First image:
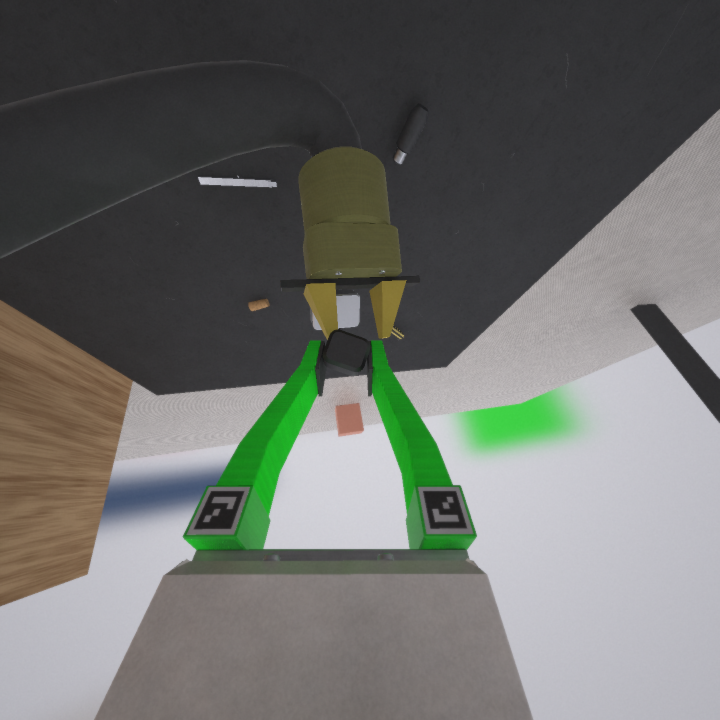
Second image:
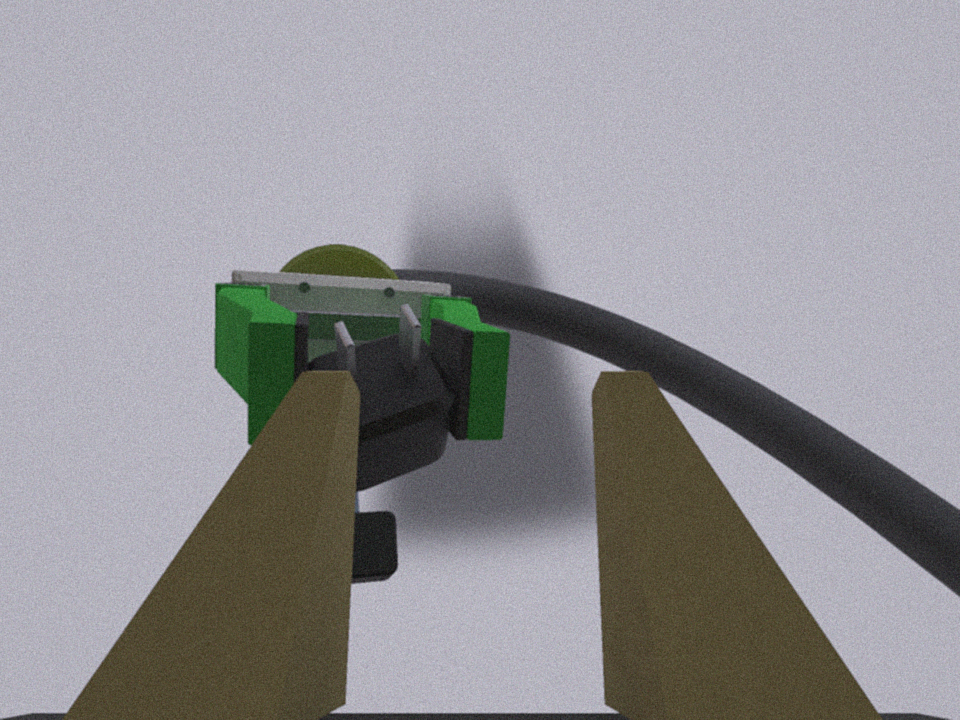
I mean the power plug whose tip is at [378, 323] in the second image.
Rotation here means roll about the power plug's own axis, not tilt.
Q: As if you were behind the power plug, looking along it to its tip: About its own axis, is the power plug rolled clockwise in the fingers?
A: Yes
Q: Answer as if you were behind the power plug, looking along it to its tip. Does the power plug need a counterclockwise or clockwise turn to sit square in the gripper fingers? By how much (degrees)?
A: Counterclockwise, 18°
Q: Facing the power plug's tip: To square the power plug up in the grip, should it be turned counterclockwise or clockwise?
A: Clockwise
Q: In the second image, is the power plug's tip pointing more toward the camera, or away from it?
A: Toward
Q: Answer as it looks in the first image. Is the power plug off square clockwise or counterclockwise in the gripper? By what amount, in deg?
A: Clockwise, 18°
